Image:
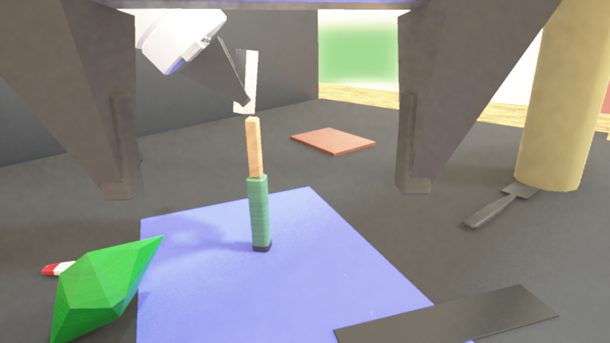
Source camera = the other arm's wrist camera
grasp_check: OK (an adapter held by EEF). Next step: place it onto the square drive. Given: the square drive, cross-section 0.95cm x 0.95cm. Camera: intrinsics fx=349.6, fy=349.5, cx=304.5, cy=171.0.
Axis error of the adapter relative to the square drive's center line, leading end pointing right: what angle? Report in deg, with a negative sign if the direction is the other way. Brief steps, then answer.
Leading end at (244, 112)
30 mm back along its center line: (246, 75)
If it were straight, that would be at (240, 75)
The difference has a component of 5.1 px right
At about 1.23 px/mm, that's 5.1 / 1.23 = 4.1 mm
Its rear end leans asin(4.1 / 30) = 8° that way, so its leading end points left
Final answer: -8

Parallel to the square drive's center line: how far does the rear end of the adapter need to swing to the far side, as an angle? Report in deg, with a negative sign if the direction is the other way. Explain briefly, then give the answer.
If it were straight, the adapter would be seen about 78° from end-on
It's seen about 80° from end-on
Its rear end leans 80 - 78 = 2° to the far side, so its leading end points to the near side
Final answer: -2

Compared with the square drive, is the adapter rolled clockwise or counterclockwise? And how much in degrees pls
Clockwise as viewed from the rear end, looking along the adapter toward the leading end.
16 degrees counterclockwise

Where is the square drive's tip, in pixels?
(251, 117)

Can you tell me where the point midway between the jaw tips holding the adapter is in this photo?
(246, 100)

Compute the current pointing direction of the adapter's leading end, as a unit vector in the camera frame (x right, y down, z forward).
[-0.10, 0.94, 0.31]

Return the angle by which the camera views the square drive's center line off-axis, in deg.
77

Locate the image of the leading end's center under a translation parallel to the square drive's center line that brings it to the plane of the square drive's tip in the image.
(244, 114)

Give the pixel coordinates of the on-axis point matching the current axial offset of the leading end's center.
(251, 114)
